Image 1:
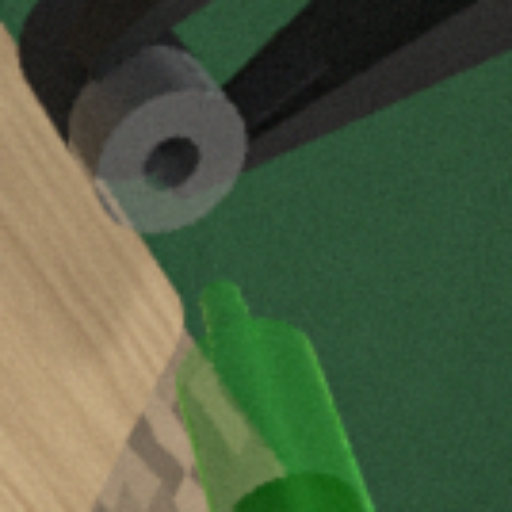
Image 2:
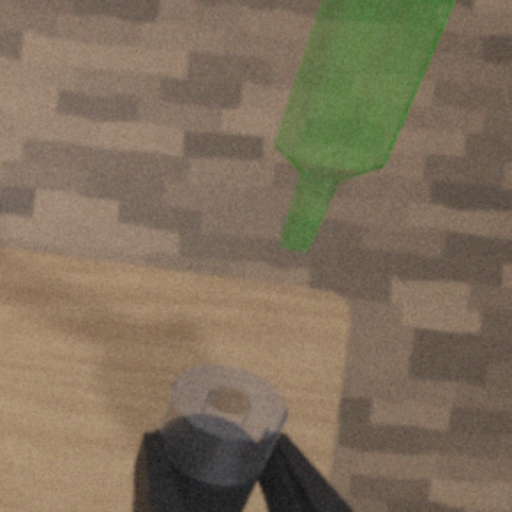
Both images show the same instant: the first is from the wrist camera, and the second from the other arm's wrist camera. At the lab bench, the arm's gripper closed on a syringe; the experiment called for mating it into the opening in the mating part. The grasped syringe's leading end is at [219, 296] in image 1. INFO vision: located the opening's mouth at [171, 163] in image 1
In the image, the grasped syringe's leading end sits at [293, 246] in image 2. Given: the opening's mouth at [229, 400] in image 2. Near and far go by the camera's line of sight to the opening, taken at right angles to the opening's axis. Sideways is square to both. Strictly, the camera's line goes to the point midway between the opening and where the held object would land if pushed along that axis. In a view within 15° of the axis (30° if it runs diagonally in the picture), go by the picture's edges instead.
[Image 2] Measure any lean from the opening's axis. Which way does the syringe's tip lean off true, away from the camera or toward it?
Toward
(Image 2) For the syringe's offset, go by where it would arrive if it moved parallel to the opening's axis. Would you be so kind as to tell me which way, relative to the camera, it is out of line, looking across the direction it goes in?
Away from the camera
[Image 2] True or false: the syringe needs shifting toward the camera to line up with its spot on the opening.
True
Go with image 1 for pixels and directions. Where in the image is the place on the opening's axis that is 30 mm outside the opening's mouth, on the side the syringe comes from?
[268, 304]
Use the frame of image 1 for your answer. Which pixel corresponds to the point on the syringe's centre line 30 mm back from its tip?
[281, 486]
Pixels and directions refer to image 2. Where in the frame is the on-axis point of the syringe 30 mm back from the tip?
[381, 12]
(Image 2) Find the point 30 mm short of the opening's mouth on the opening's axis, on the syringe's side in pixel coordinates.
[288, 245]
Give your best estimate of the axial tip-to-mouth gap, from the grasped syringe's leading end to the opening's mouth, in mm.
27.6 mm
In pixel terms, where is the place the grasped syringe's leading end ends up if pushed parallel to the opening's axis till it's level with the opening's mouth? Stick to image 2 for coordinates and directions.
[239, 385]
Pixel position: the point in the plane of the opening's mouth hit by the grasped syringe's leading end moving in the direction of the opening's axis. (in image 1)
[134, 167]
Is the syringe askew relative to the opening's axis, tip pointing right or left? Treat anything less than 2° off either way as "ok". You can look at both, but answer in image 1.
right
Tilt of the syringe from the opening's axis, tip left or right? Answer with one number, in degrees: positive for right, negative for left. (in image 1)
9
